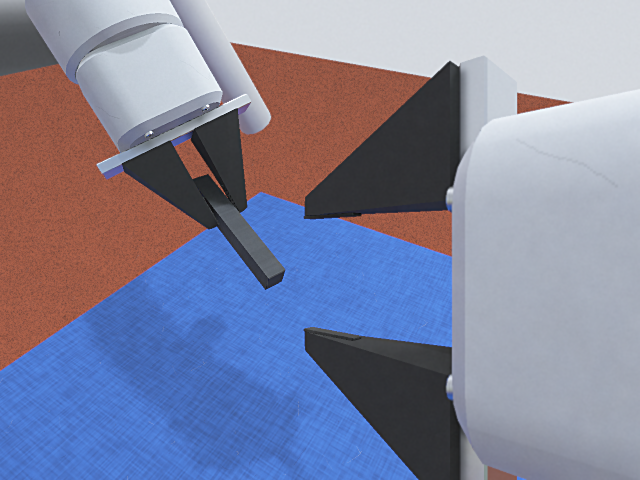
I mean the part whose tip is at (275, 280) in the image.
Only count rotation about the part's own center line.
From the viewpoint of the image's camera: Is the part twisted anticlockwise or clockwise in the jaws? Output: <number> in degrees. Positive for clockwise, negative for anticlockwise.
15

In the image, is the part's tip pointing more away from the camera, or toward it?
toward
